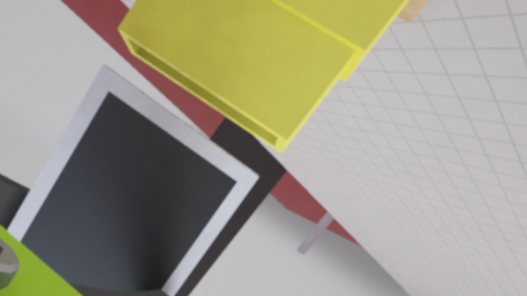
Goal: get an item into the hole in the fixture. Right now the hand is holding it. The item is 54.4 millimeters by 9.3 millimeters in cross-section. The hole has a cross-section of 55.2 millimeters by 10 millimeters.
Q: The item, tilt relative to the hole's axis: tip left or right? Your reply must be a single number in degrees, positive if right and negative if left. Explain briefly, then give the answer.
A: Tip at [183, 122]
50 mm back along its center line: [93, 261]
If it were straight, that would be at [86, 258]
The difference has a component of 7.6 px right
At about 3.18 px/mm, that's 7.6 / 3.18 = 2.4 mm
Its back end leans asin(2.4 / 50) = 3° that way, so its tip points left
Final answer: -3

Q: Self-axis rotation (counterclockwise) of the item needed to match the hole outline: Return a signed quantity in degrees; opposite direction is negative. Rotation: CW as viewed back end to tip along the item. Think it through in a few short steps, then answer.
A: Across its tip, its midline runs from [104, 66] to [252, 173]
Matched to the hole, that would run from [111, 77] to [261, 172]
So it's rolled about 26° clockwise
Final answer: 26

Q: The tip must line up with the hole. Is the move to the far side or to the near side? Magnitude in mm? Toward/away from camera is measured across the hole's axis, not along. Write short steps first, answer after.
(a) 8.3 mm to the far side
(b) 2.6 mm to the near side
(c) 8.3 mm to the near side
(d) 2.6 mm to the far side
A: Tip at [183, 122], hole at [200, 91]
Gap along the axis ≈ 11.7 mm
Pushed straight in, it lands at [207, 88]
Its miss has a component of 7.4 px to the near side
Scale that way ≈ 0.89 px/mm
Offset = 7.4 / 0.89 = 8.3 mm
Final answer: a

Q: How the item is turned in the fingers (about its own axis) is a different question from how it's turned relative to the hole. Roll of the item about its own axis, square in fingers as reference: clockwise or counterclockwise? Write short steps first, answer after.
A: Across its tip, its midline runs from [104, 66] to [252, 173]
Square in the fingers, that would run from [112, 78] to [261, 172]
So it's rolled about 29° clockwise
Final answer: clockwise

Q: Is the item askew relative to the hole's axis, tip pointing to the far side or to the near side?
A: near side

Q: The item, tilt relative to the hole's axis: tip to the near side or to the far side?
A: near side

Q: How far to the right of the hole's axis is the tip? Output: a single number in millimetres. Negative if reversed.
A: 1.0
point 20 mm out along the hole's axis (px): [161, 146]
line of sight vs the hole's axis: 76 degrees
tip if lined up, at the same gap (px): [177, 124]
